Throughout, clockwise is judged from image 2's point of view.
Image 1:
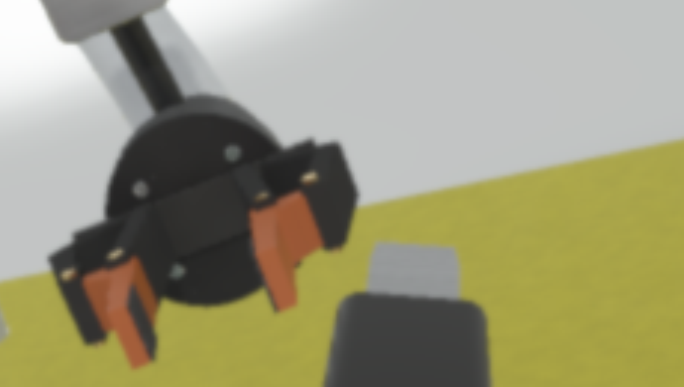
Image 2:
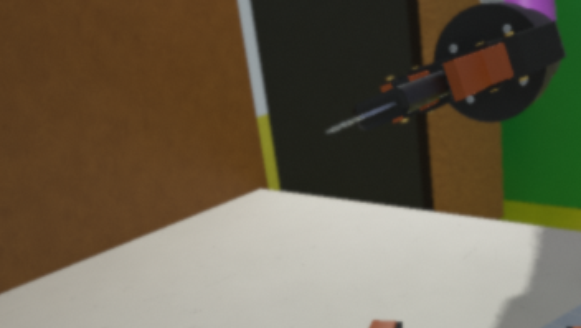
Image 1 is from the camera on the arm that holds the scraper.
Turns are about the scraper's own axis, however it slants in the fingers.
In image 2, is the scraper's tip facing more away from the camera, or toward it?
toward
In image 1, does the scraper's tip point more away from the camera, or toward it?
away
